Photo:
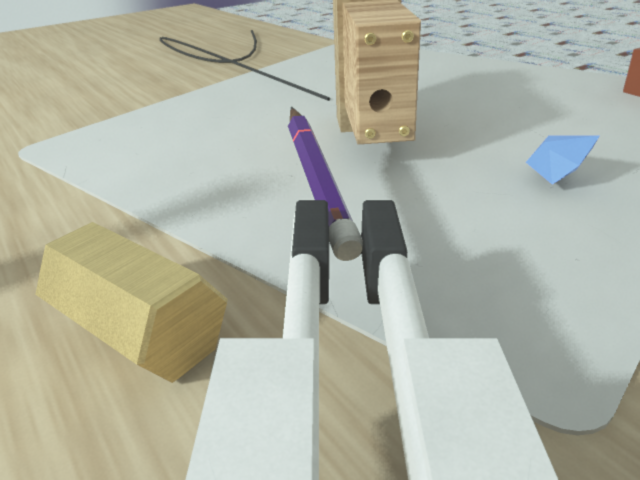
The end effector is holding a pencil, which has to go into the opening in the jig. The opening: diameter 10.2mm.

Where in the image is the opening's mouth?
(381, 101)
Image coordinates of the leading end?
(291, 107)
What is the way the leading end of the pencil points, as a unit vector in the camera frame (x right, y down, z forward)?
[-0.20, -0.59, 0.78]
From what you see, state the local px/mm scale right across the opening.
2.4
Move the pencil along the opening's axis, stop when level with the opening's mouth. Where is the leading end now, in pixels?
(291, 105)
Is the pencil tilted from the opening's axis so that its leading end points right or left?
left
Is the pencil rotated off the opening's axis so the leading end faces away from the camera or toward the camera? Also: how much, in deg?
toward, 7°
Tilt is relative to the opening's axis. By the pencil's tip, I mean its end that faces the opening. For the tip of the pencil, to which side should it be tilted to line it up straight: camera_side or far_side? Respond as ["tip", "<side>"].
["tip", "far_side"]
